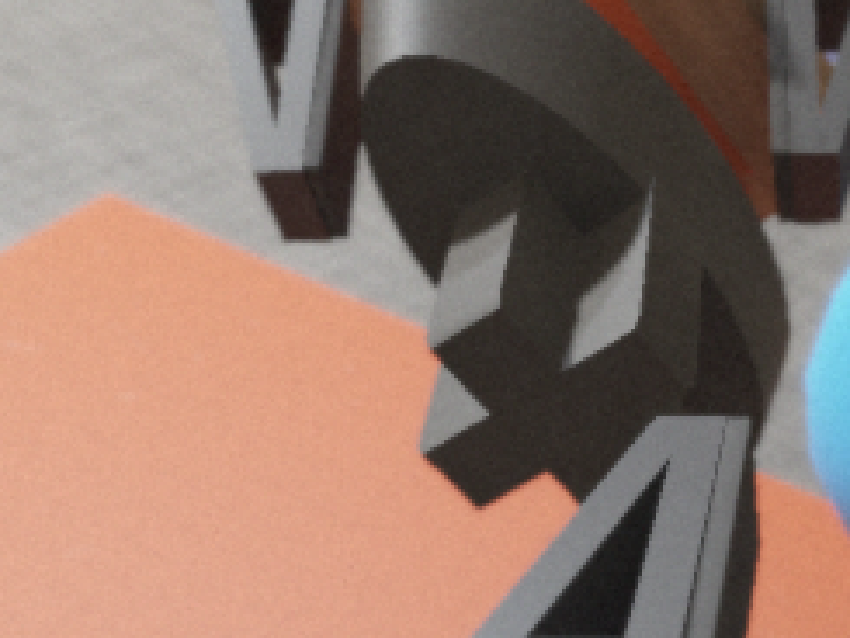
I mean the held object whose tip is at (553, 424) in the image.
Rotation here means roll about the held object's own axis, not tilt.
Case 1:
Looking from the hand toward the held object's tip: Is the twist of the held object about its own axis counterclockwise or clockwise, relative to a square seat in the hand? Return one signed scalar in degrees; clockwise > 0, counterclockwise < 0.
31
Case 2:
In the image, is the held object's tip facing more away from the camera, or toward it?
toward
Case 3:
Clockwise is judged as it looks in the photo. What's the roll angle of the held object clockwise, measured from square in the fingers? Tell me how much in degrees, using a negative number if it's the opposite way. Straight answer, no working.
-31
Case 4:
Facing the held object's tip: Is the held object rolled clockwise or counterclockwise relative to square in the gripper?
counterclockwise
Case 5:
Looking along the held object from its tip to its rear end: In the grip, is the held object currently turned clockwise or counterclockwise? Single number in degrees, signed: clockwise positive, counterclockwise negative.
-31
